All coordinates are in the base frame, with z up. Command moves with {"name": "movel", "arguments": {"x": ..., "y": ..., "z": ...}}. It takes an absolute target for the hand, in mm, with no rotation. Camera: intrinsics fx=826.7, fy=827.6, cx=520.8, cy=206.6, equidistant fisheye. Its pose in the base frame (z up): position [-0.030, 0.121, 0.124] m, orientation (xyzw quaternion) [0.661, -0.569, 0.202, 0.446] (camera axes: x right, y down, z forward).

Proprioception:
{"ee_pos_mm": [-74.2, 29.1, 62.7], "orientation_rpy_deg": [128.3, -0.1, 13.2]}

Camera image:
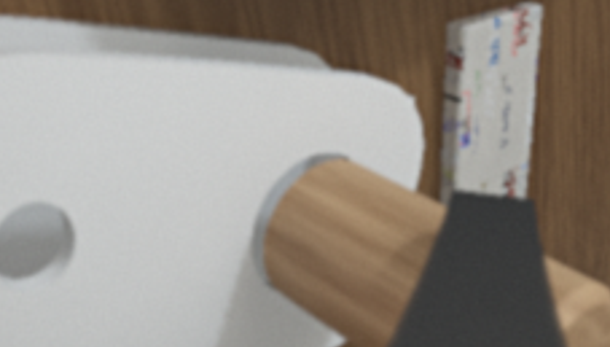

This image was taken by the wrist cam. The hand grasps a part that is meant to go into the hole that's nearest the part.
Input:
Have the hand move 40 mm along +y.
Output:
{"name": "movel", "arguments": {"x": -74.2, "y": 69.1, "z": 62.7}}
